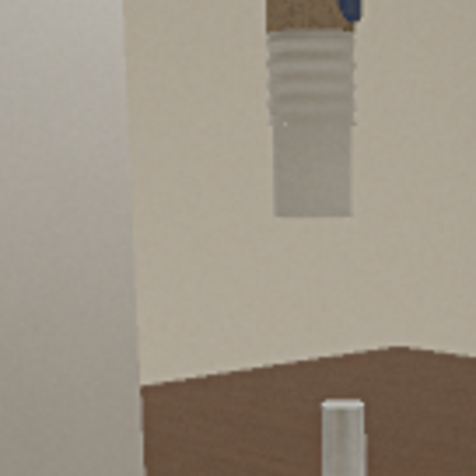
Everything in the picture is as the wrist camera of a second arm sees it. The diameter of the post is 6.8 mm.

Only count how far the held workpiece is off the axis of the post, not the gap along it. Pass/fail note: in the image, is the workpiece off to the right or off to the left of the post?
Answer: Off to the left

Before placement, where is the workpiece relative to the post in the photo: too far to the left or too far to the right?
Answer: It's too far to the left.

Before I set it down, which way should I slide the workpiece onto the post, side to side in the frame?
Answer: Right
